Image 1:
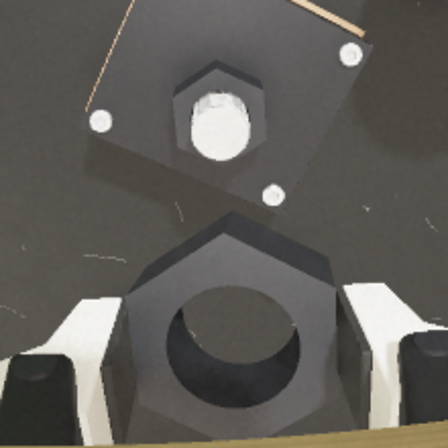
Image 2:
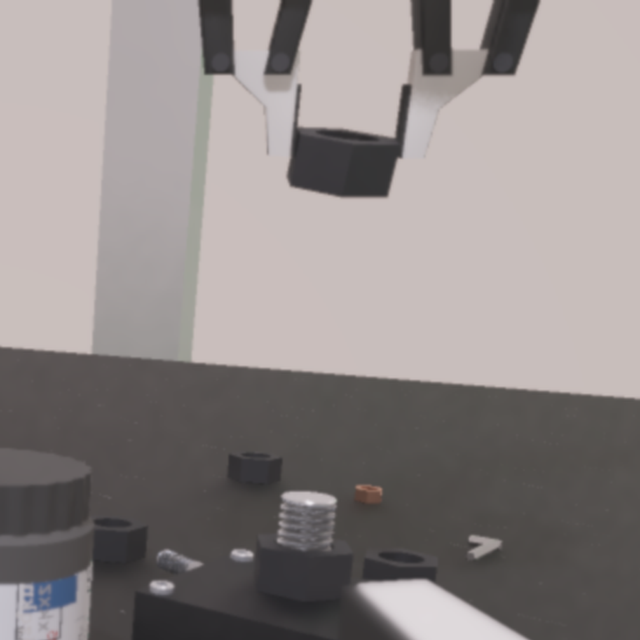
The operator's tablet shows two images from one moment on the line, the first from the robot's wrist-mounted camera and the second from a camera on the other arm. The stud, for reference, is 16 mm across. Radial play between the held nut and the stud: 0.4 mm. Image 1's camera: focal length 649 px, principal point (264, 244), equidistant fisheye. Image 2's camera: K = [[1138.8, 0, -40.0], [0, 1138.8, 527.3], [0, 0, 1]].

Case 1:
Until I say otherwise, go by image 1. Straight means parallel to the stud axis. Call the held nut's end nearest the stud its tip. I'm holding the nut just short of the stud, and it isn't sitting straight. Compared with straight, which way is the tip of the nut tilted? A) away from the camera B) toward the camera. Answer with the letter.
A
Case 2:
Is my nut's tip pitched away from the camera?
Yes.
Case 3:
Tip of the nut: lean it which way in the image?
Left
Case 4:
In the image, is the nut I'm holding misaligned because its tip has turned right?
Yes
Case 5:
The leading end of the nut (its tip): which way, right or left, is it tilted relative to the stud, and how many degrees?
Right, 6°
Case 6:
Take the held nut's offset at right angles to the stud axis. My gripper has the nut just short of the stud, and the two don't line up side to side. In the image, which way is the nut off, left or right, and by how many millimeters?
Right, 1.8 mm
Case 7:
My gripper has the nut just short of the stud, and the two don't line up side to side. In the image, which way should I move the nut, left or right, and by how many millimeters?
Left, 1.8 mm
